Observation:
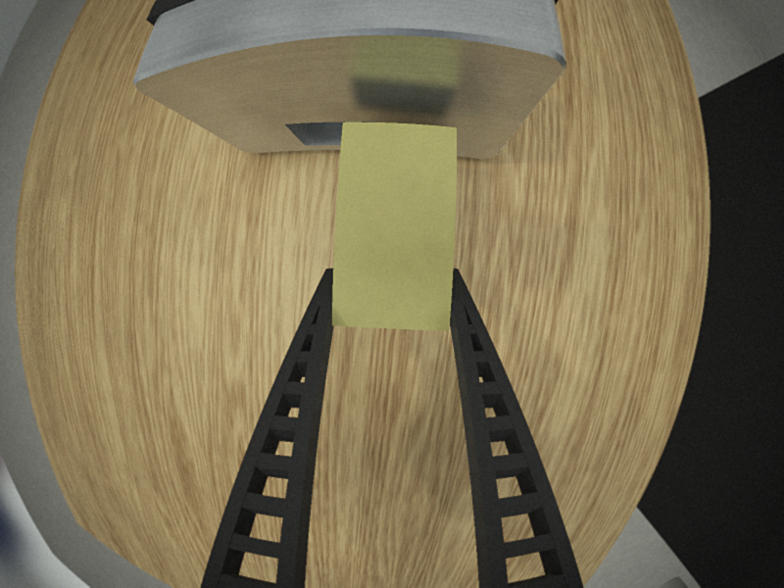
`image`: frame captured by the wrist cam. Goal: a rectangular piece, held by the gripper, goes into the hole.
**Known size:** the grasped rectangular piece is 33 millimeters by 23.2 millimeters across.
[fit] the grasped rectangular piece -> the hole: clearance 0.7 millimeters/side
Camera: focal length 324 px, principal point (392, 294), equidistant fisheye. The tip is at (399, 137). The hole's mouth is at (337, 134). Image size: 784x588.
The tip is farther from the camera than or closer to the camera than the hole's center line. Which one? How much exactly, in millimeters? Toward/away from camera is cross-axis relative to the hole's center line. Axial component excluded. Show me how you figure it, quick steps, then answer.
Tip at (399, 137), hole at (337, 134)
Gap along the axis ≈ 7.6 mm
Pushed straight in, it lands at (400, 117)
Its miss has a component of 22.4 px closer to the camera
Scale that way ≈ 1.07 px/mm
Offset = 22.4 / 1.07 = 20.9 mm
Answer: Closer, 20.9 mm

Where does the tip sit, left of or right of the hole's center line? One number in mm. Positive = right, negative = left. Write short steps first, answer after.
Tip at (399, 137), hole at (337, 134)
Gap along the axis ≈ 7.6 mm
Pushed straight in, it lands at (400, 117)
Its miss has a component of 61.3 px right
Scale that way ≈ 2.82 px/mm
Offset = 61.3 / 2.82 = 21.7 mm
Answer: 21.7

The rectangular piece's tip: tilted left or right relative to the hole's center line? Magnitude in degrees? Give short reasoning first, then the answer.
Tip at (399, 137)
50 mm back along its center line: (392, 292)
If it were straight, that would be at (387, 292)
The difference has a component of 4.0 px right
At about 3.19 px/mm, that's 4.0 / 3.19 = 1.3 mm
Its rear end leans asin(1.3 / 50) = 1° that way, so its tip points left
Answer: Left, 1°

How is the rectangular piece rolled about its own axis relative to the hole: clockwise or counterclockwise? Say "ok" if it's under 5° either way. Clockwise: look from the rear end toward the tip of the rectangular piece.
ok

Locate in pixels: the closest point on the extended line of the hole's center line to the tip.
(335, 152)
